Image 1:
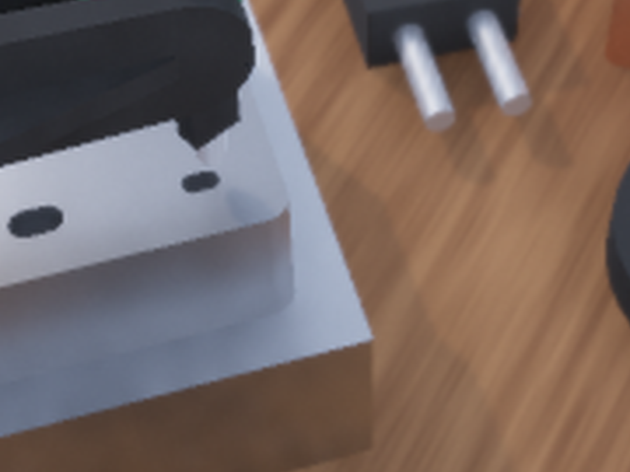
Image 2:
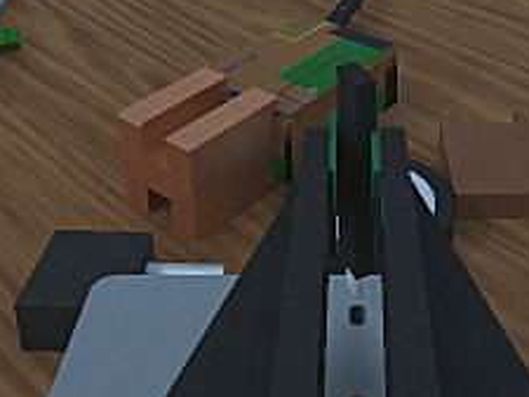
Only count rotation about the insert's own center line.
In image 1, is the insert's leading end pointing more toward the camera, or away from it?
Away
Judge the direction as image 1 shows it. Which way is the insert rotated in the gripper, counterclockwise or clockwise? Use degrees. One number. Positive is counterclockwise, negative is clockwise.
26.6
